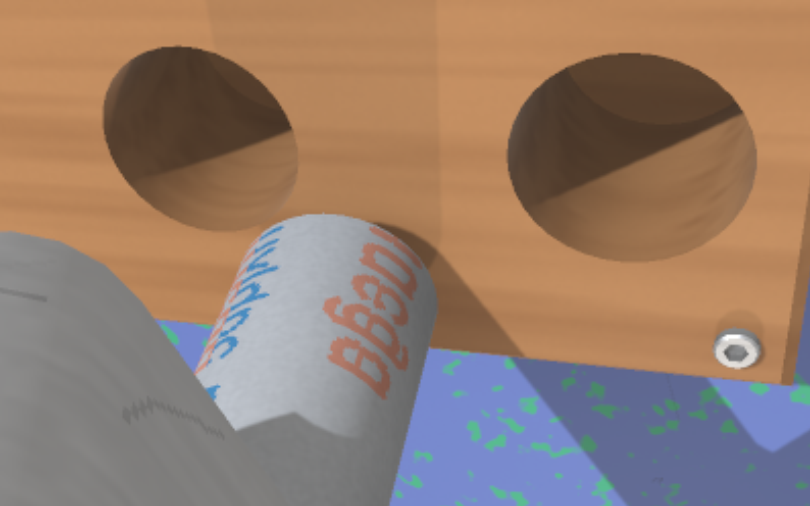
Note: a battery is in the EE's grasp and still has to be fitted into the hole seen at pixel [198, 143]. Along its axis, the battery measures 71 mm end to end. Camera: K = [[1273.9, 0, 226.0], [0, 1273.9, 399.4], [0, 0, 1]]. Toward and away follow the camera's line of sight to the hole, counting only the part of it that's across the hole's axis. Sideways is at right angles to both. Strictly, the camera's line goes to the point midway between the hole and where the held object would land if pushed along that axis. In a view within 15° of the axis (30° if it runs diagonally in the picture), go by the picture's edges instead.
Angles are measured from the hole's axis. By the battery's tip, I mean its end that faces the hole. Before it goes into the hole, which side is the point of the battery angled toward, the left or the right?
It's angled toward the left.

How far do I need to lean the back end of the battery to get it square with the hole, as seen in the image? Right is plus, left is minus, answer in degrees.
-5.3°

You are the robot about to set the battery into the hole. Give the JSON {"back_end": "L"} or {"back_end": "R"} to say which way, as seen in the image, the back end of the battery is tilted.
{"back_end": "R"}

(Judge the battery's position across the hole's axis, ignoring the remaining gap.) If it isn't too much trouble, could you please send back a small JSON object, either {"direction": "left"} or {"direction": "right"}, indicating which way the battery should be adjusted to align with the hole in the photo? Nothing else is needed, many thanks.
{"direction": "left"}

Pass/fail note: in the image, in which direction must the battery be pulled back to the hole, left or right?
Left

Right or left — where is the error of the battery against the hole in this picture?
Right

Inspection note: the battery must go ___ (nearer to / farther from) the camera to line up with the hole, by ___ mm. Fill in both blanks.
Nearer to, 4.1 mm

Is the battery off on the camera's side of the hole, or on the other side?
the other side

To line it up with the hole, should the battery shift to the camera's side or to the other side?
the camera's side
